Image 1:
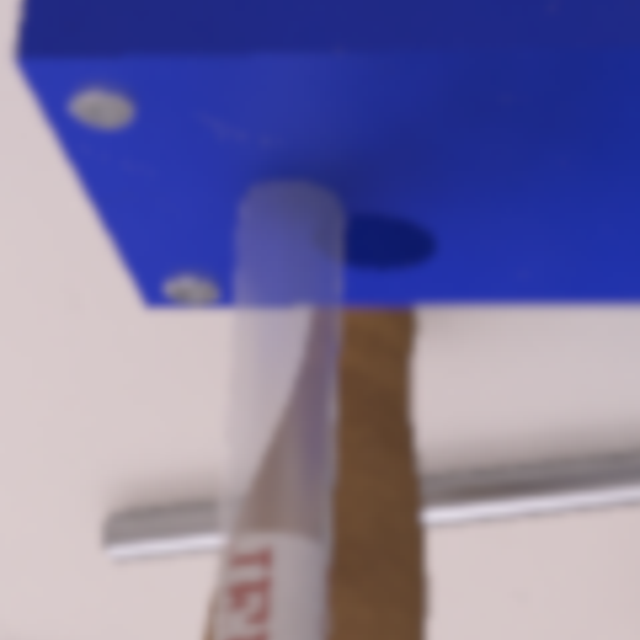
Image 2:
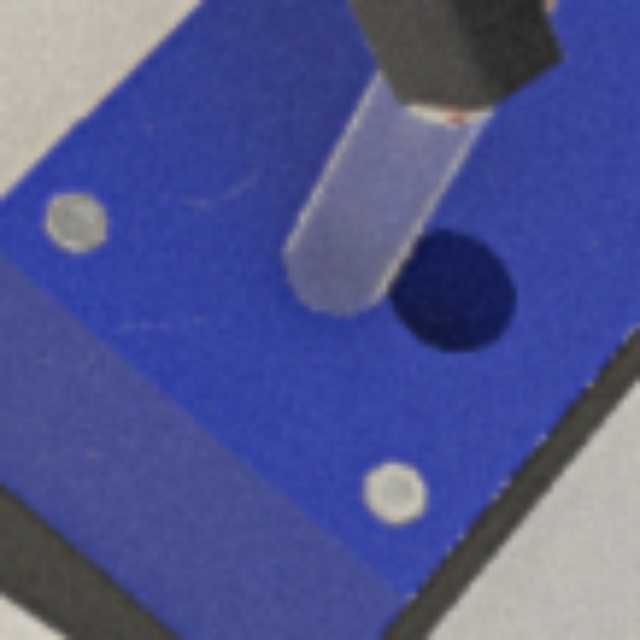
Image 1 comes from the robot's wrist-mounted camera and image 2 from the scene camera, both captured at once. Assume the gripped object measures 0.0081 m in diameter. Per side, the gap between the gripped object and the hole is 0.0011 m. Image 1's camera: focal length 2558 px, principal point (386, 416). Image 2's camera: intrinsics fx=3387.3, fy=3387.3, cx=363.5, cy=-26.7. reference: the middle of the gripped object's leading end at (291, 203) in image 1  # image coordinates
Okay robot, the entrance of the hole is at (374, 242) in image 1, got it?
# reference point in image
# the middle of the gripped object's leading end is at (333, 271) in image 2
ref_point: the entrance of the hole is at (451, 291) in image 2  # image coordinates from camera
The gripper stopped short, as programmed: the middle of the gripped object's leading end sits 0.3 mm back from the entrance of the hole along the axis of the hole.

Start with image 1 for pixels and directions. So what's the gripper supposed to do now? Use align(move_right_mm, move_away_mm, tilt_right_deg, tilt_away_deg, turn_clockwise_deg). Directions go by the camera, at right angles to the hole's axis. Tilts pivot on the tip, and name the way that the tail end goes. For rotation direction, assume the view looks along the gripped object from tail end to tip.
align(6.8, 6.4, -2, 2, 0)
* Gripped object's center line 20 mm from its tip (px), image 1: (280, 435)
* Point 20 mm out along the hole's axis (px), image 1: (357, 472)
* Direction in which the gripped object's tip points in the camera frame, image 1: [0.03, -0.91, 0.41]
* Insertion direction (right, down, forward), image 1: [0.06, -0.92, 0.38]
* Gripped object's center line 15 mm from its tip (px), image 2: (387, 175)
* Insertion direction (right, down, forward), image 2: [-0.26, 0.49, 0.83]
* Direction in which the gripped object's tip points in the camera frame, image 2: [-0.26, 0.53, 0.81]
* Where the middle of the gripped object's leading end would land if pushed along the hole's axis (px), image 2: (332, 272)
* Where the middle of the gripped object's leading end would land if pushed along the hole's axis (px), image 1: (292, 199)
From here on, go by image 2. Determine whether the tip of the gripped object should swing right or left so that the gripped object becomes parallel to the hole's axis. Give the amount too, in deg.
0°
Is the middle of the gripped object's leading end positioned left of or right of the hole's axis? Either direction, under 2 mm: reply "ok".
Left
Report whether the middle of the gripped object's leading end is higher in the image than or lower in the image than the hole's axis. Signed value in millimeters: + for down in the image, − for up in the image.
-0.4
